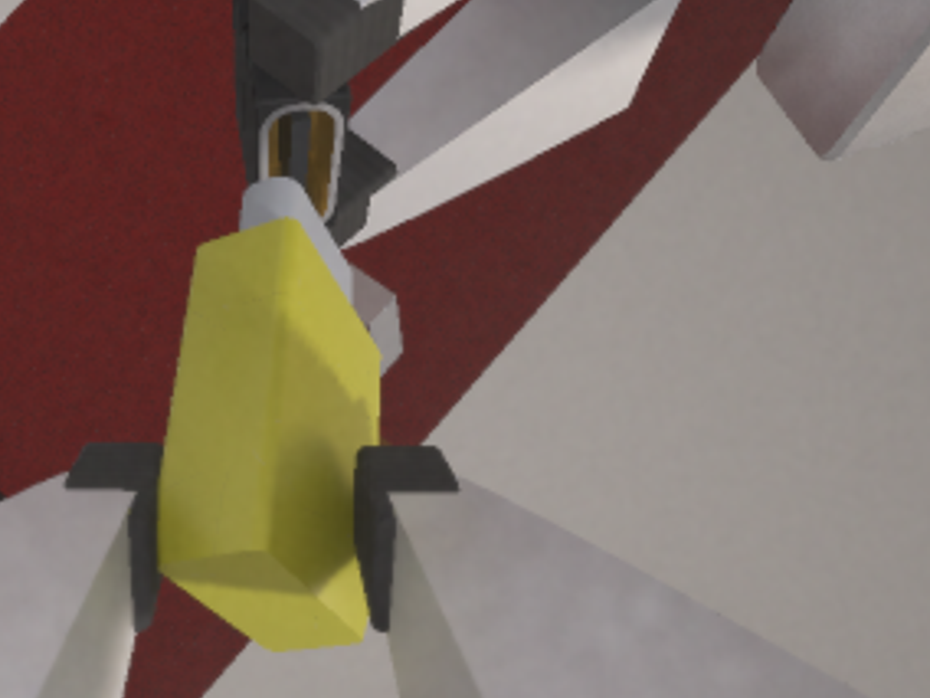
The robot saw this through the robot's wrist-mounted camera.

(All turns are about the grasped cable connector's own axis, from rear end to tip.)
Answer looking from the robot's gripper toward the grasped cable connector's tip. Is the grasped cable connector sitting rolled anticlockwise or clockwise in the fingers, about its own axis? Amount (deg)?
Anticlockwise, 28.2°

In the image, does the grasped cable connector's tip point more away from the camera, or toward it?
Away

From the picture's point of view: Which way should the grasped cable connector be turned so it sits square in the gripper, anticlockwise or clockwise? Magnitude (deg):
Clockwise, 28.2°
